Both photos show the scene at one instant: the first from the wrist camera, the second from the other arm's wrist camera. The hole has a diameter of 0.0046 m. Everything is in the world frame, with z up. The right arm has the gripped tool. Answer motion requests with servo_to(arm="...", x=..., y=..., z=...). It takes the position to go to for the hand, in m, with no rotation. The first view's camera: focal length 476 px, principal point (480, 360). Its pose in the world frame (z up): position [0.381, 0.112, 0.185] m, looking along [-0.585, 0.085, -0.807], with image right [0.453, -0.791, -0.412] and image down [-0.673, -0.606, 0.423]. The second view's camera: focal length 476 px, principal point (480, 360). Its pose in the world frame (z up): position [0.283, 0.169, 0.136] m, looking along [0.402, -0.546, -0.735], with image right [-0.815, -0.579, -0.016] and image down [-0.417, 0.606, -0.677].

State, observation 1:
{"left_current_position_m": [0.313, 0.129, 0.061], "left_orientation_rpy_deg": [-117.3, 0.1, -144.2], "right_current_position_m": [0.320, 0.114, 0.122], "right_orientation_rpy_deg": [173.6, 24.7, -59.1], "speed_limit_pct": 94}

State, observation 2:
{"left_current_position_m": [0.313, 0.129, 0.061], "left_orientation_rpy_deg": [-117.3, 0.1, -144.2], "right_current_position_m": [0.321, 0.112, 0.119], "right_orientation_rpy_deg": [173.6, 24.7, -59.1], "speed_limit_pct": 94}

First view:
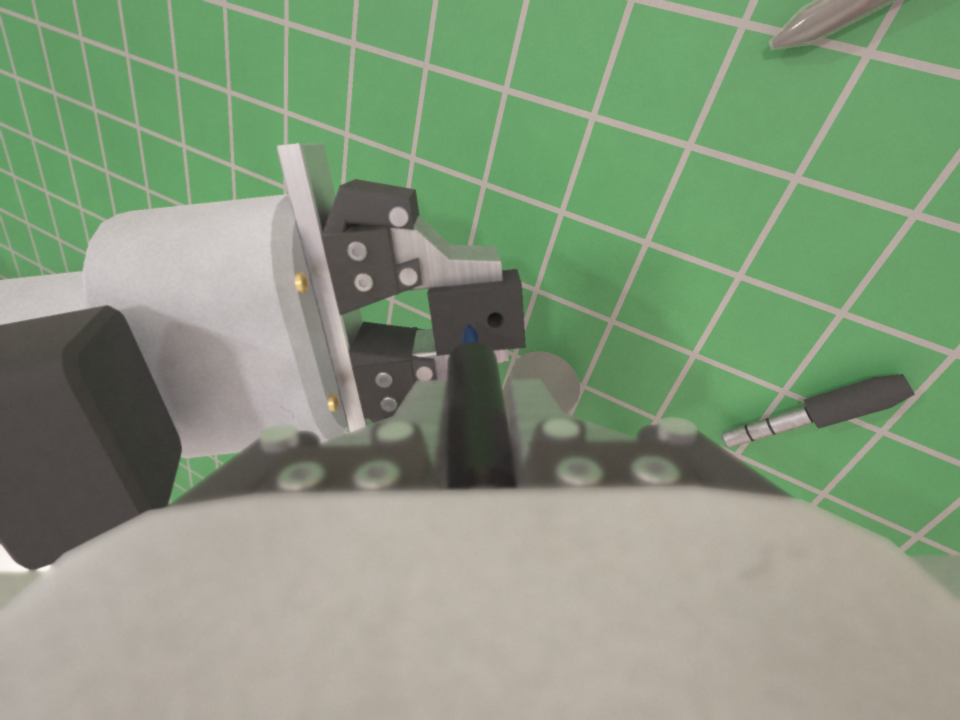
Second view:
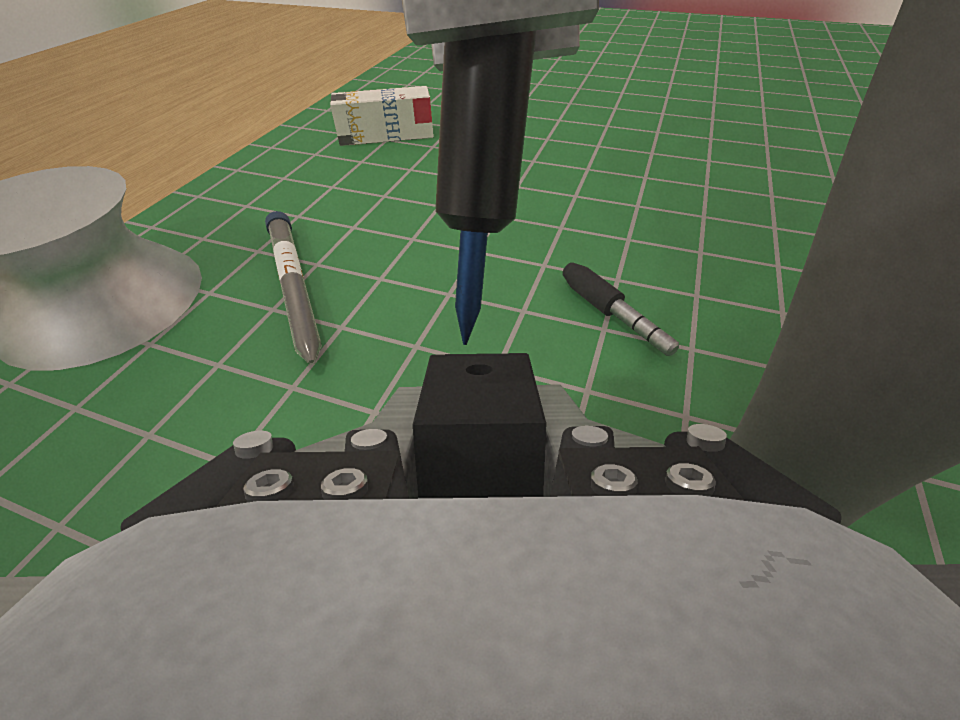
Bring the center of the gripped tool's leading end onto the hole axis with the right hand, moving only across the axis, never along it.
servo_to(arm="right", x=0.323, y=0.106, z=0.116)
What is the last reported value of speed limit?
94%
